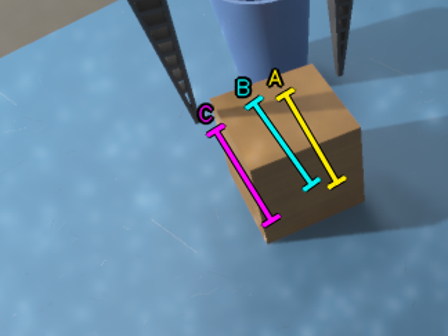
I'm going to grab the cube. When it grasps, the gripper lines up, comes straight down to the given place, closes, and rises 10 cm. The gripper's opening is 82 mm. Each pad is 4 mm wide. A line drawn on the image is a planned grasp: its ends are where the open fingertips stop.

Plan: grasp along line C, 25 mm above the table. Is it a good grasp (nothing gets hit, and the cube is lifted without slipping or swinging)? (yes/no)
yes
